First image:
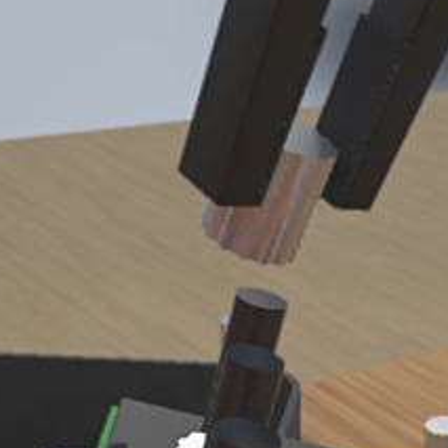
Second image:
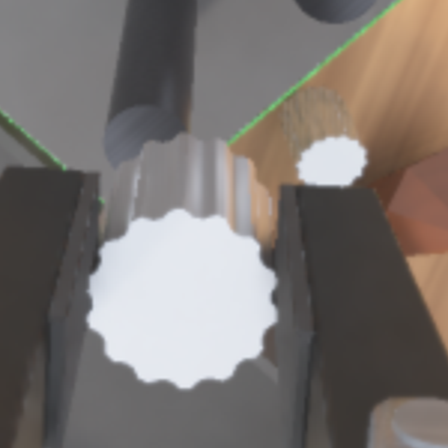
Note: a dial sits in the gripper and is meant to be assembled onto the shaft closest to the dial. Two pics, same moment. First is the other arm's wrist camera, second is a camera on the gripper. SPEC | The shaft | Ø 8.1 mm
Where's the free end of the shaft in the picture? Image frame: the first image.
[262, 298]
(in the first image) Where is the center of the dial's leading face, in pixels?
[248, 239]
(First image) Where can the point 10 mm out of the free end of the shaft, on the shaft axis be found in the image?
[278, 236]
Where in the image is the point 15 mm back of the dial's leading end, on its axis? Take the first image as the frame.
[284, 146]
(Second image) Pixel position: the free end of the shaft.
[146, 144]
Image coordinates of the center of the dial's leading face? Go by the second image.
[187, 212]
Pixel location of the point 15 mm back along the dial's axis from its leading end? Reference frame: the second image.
[182, 288]
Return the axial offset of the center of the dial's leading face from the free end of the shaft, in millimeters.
9 mm
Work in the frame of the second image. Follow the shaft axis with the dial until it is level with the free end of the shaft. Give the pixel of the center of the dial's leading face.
[190, 162]
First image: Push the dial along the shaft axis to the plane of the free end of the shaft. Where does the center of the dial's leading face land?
[234, 294]
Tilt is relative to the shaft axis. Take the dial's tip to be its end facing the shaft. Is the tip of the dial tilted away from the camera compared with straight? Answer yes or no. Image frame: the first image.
yes
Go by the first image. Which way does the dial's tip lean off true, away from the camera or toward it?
Away
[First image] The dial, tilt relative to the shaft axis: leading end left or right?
left
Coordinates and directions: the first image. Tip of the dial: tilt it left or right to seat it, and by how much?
Right by 6°
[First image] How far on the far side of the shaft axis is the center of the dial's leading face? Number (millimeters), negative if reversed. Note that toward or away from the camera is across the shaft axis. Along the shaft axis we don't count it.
-2
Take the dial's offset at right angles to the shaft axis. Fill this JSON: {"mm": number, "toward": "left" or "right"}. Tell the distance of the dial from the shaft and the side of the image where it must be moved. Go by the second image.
{"mm": 4, "toward": "left"}
